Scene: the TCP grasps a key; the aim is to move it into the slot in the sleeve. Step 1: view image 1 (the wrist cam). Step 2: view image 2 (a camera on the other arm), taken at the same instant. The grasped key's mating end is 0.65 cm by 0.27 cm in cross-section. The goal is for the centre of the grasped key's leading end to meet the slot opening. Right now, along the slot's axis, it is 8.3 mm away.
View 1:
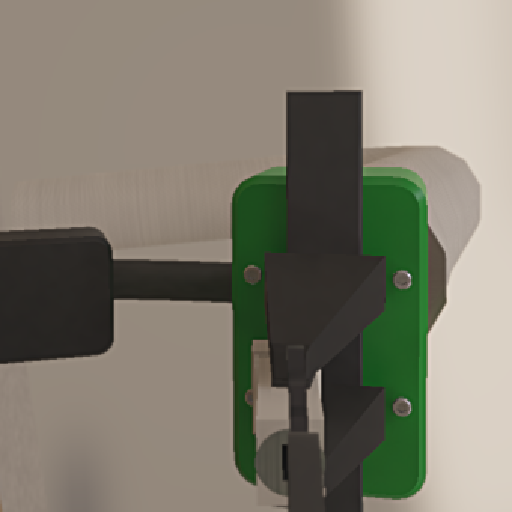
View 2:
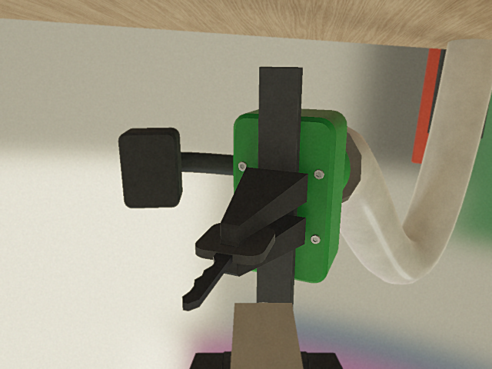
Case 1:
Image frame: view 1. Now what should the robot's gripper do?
Swing the key's tail end 17° nearer to the camera, pivoting on its tip. Shift the key 2.2 mm to the left and 22.8 mm further from the camera. Then guide it straight in.
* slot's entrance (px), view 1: [290, 462]
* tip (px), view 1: [295, 350]
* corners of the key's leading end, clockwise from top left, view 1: [287, 345], [303, 345], [303, 355], [287, 355]
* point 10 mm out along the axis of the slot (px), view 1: [291, 489]
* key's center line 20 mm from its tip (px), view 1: [298, 431]
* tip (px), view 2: [185, 307]
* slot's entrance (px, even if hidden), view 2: [263, 321]
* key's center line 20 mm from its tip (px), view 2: [210, 274]
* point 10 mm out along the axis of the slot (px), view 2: [262, 301]
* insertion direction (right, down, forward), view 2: [0.00, 0.29, -0.96]
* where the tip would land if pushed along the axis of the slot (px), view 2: [180, 324]
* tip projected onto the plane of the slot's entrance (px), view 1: [293, 336]
